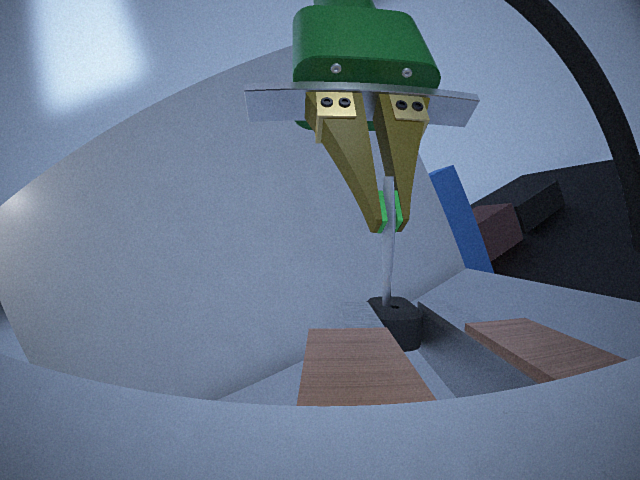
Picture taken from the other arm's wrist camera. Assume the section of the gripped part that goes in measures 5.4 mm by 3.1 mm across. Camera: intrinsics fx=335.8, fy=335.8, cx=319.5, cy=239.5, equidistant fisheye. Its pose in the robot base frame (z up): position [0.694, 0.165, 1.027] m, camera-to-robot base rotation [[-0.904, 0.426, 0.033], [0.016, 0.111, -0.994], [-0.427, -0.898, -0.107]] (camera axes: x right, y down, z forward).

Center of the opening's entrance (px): (395, 306)
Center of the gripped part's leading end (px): (386, 305)
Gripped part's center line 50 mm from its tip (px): (388, 184)
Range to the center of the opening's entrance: 14.2 cm
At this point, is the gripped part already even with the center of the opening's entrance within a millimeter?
Yes
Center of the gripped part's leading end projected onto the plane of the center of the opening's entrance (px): (386, 306)
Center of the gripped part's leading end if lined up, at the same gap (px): (395, 306)
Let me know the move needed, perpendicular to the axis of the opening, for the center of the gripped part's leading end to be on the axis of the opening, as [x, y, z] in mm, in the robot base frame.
[-3.4, 0.9, -1.6]
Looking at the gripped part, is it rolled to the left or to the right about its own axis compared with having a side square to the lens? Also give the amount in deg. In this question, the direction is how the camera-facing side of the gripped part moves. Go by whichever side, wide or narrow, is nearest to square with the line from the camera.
Hard to tell from this view: somewhere between 12° right and 49° right. I'd look again from closer, or from another side.
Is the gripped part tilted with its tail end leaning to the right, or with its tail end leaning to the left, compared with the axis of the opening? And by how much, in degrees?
0°
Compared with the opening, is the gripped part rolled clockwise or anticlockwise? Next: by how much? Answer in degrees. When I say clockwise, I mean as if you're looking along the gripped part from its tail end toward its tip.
Hard to tell from this view: somewhere between 2° anticlockwise and 39° anticlockwise. I'd look again from closer, or from another side.
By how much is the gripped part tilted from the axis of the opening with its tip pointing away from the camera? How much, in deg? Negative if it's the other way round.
5
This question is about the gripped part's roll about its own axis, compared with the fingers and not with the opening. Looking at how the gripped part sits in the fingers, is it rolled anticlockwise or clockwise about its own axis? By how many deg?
Can't tell exactly from this view: probably between 26° clockwise and 11° anticlockwise. I'd look again from closer, or from another side.
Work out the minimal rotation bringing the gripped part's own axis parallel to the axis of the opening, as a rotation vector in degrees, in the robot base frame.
[4, -1, 2]
